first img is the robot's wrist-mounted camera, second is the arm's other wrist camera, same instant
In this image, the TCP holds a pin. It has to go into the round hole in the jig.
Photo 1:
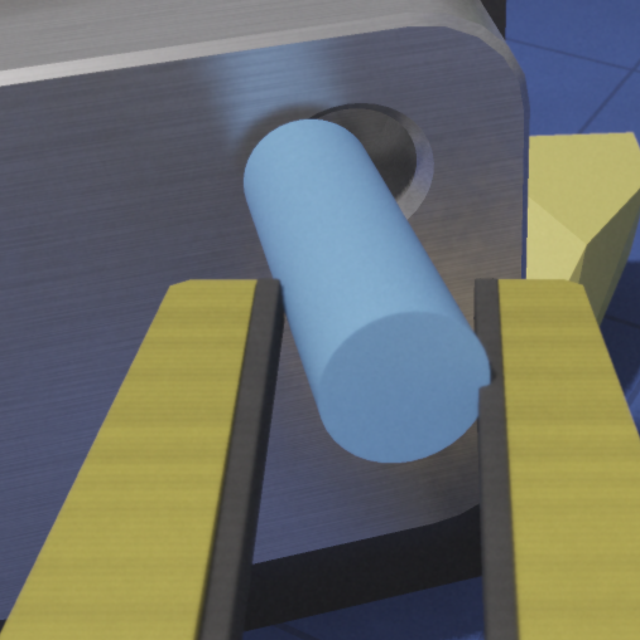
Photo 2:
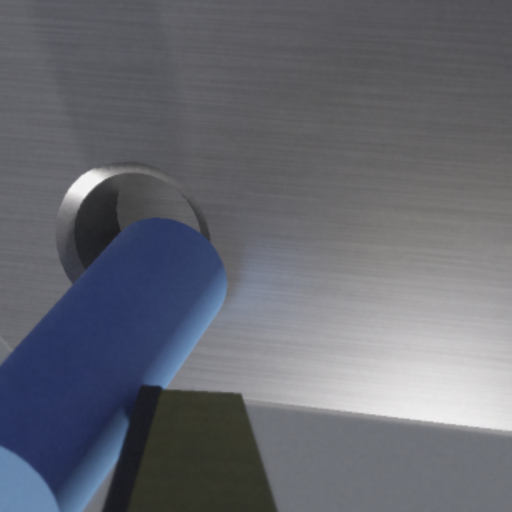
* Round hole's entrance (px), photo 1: [352, 176]
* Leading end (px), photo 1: [308, 181]
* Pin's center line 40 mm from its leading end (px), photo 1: [405, 389]
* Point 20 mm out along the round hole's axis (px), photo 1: [398, 298]
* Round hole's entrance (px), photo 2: [132, 242]
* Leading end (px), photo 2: [167, 274]
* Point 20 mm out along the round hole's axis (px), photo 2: [50, 294]
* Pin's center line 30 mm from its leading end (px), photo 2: [40, 436]
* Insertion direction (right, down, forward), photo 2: [0.22, -0.25, 0.94]
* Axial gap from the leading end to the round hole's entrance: 2.8 mm
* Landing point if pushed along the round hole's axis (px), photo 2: [176, 267]
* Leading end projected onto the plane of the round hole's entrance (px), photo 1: [303, 165]

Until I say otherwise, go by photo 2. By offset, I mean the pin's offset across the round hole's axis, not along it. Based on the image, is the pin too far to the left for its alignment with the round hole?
No

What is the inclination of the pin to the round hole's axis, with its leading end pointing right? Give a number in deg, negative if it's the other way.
1

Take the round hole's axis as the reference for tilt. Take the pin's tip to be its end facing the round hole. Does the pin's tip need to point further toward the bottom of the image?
Yes

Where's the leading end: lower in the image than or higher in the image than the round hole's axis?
Lower

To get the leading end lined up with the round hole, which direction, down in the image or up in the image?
Up

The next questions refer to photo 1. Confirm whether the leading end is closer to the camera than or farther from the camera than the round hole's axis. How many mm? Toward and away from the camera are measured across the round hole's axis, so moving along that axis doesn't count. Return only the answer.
Closer, 3.1 mm

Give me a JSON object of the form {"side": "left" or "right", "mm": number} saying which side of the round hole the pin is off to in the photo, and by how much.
{"side": "left", "mm": 4.3}

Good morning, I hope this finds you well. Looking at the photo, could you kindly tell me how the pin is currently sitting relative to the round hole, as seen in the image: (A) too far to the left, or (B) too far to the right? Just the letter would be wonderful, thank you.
A
